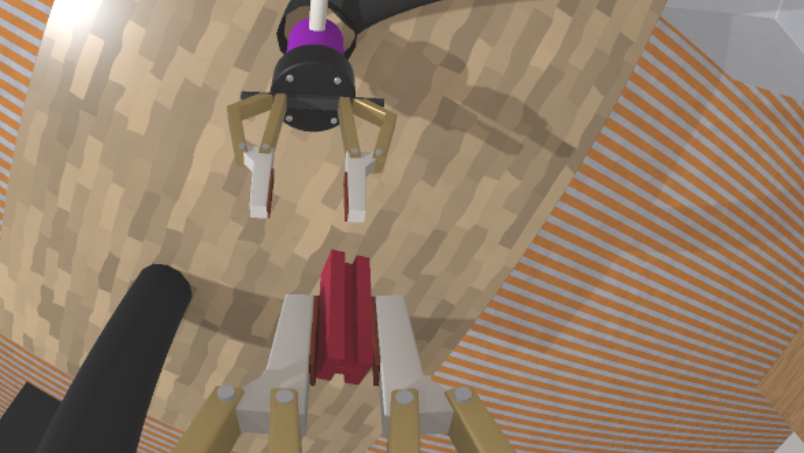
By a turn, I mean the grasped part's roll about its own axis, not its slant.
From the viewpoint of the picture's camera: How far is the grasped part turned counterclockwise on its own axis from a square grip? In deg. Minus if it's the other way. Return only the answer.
-17.3

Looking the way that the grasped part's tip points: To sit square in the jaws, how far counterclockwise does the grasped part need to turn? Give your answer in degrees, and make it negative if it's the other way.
+17.3
